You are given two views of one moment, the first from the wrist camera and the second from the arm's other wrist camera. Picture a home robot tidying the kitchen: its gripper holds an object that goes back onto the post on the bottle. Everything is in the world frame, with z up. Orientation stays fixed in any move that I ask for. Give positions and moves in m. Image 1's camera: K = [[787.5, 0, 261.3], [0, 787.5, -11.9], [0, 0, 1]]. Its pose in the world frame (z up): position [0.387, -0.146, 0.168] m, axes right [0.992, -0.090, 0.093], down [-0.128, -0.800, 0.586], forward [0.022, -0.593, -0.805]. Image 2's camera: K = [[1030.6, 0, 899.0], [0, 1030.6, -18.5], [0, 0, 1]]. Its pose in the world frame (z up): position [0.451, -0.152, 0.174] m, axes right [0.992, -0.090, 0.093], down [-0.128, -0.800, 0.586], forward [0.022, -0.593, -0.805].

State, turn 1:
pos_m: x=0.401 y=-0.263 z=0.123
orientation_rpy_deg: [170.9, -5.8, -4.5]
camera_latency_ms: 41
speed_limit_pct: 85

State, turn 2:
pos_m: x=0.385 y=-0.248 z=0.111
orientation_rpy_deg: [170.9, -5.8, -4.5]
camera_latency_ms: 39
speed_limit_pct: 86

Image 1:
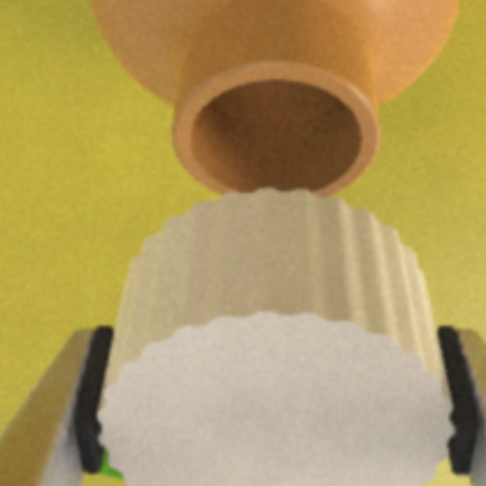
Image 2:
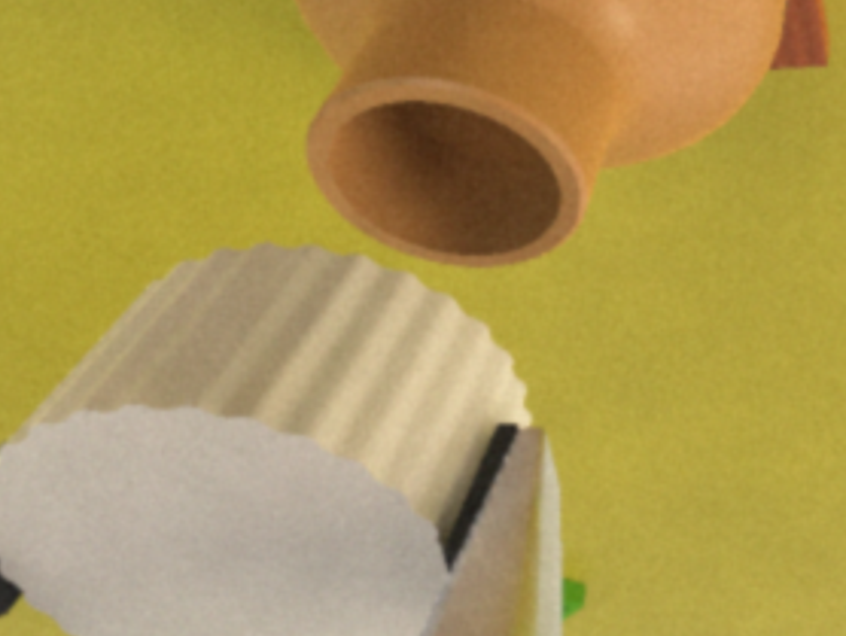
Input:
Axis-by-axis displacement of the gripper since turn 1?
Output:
x=-0.016 y=0.015 z=-0.012

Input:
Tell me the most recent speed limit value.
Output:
86%

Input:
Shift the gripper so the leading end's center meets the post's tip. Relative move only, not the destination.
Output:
x=0.003 y=-0.002 z=-0.032

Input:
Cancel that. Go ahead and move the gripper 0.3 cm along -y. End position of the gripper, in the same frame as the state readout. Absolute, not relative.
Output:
x=0.385 y=-0.251 z=0.111
